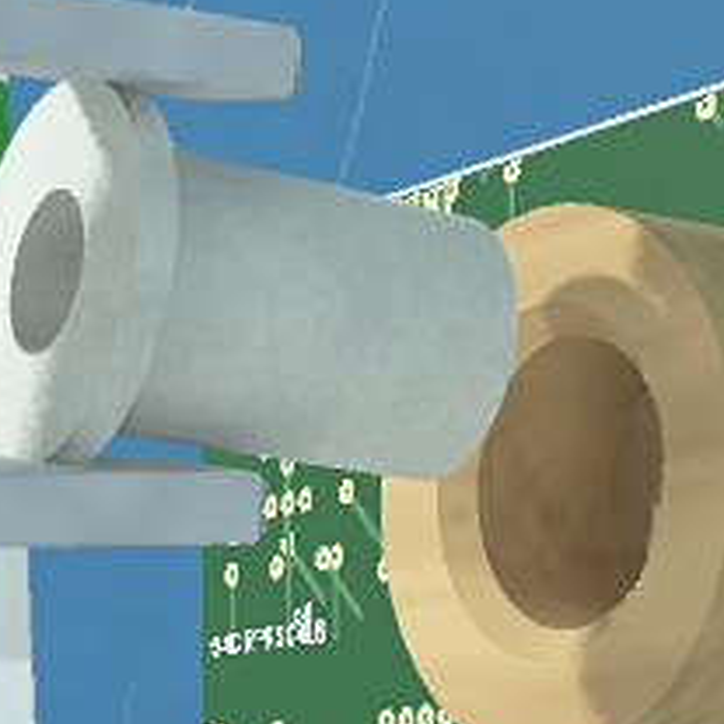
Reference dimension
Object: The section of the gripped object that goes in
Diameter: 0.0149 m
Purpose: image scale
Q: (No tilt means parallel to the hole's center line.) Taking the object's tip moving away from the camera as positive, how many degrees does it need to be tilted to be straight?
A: 5°
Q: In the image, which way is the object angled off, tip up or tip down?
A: Tip down
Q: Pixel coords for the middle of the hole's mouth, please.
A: (544, 479)
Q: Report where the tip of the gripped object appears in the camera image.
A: (441, 348)
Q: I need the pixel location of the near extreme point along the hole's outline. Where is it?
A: (641, 491)
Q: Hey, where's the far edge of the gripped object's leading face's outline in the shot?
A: (374, 345)
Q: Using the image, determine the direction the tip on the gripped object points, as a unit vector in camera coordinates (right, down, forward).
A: [0.76, 0.17, 0.63]
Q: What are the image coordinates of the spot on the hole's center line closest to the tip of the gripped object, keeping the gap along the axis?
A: (431, 471)
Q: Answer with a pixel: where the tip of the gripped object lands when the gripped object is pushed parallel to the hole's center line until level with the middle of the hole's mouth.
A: (553, 361)
